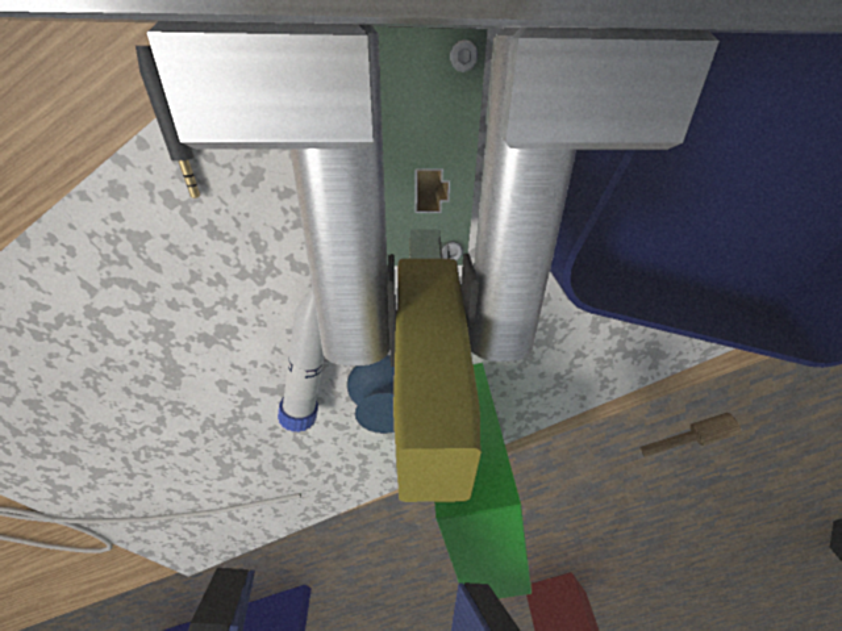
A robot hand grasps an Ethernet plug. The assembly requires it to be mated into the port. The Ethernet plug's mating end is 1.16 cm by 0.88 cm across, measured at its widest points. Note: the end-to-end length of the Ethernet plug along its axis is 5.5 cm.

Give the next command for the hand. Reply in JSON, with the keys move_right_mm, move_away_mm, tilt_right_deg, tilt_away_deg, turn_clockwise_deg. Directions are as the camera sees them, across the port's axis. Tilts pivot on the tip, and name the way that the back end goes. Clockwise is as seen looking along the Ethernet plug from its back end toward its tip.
{"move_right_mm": 3.9, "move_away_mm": -3.7, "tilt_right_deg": 3, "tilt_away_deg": -8, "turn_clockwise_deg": 0}
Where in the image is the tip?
x=424, y=250
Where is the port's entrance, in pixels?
x=428, y=191
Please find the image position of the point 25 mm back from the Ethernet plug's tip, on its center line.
x=428, y=324
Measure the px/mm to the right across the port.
3.5
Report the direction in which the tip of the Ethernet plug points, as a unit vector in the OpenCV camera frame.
[-0.02, -0.68, 0.73]
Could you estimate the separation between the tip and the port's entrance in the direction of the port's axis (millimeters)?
30 mm
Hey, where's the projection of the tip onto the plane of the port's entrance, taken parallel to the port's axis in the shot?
x=417, y=206
